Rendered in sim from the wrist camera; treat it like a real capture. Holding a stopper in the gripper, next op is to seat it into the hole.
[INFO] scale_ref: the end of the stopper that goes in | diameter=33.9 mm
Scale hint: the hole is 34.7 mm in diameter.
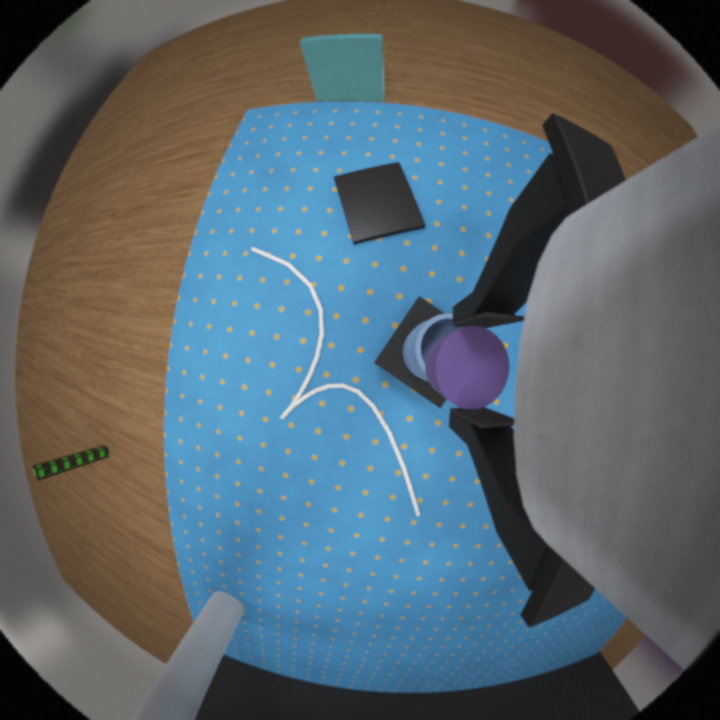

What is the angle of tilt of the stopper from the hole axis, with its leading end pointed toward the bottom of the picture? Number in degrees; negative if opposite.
-1
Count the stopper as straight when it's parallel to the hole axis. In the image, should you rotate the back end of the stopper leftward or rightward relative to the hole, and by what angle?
Leftward, 7°
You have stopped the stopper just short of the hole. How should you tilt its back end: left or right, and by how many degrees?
Left, 7°
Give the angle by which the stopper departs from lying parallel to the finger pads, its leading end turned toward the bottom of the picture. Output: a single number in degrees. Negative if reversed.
0
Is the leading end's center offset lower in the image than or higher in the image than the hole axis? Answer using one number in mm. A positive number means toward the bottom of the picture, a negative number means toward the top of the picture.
9.6
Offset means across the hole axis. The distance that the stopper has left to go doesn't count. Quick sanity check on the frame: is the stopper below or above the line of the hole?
Below
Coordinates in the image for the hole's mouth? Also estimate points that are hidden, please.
(450, 348)
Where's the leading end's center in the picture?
(454, 365)
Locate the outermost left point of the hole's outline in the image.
(420, 348)
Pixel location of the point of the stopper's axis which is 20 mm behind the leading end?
(470, 367)
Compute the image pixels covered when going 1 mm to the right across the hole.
1.7
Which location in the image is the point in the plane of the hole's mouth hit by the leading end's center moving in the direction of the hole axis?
(447, 365)
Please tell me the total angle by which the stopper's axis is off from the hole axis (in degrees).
7°
